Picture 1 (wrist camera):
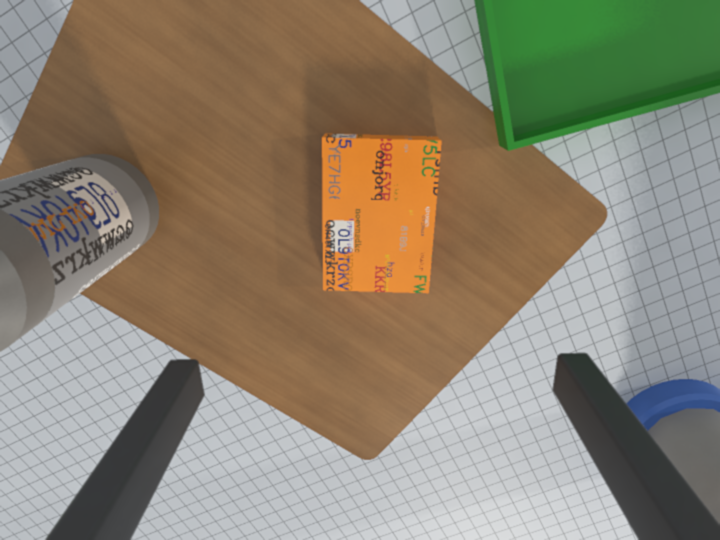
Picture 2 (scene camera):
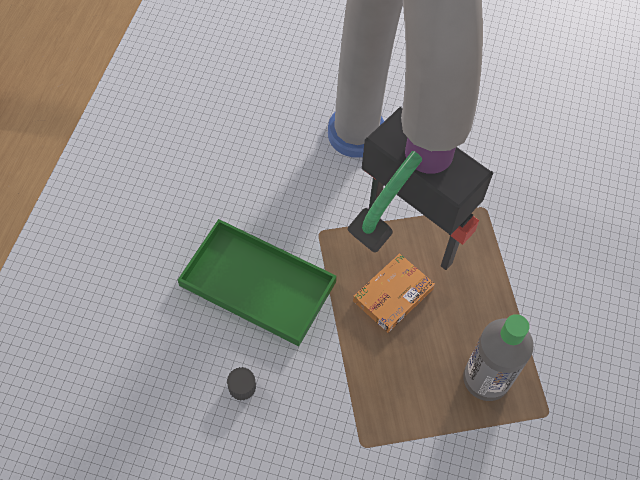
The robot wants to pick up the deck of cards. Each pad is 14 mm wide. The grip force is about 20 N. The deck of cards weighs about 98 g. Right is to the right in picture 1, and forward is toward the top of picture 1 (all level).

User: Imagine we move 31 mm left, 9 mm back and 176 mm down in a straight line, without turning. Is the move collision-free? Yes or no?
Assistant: No
